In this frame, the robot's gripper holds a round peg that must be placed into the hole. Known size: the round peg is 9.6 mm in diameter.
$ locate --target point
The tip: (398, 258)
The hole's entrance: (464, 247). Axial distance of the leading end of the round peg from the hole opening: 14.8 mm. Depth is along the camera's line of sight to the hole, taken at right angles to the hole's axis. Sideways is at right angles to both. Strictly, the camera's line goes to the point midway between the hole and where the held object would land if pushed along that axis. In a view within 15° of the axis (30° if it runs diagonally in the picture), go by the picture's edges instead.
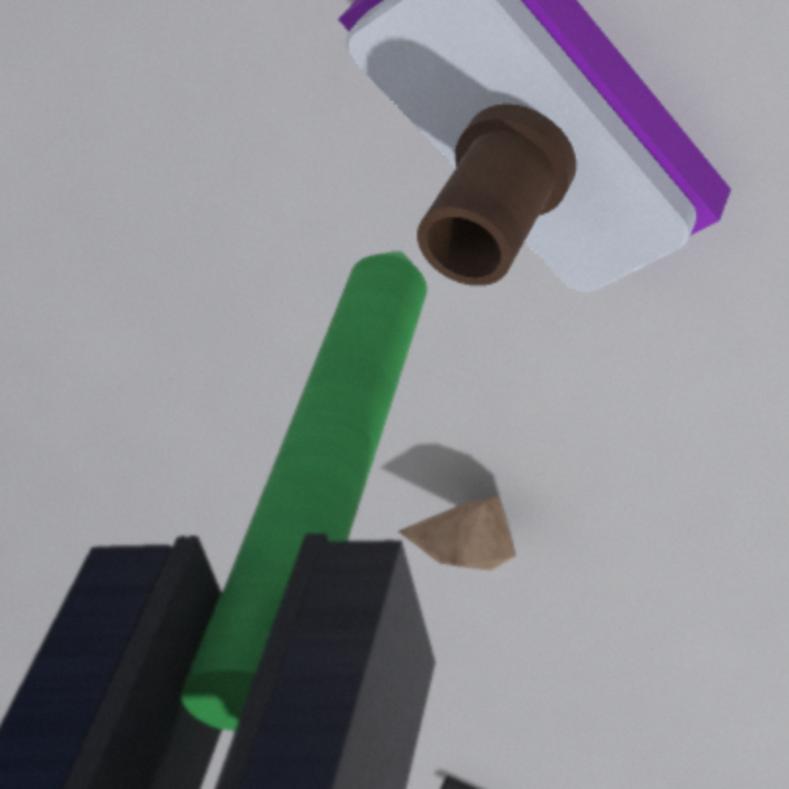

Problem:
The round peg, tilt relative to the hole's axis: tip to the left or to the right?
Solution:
left

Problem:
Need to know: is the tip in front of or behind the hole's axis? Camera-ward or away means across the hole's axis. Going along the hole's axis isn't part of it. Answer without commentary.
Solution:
in front

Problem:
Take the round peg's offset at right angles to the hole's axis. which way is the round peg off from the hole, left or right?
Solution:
left

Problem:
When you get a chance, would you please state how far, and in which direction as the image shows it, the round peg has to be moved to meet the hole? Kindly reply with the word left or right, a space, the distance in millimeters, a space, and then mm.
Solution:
right 7 mm

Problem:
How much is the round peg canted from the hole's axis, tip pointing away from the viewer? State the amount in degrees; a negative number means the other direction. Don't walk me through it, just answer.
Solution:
7

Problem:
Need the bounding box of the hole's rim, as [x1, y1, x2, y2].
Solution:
[427, 216, 500, 277]

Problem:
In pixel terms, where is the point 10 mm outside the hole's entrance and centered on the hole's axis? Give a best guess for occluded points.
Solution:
(438, 291)

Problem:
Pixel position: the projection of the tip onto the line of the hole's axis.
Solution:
(424, 313)

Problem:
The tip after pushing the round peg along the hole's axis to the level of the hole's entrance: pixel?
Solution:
(440, 193)
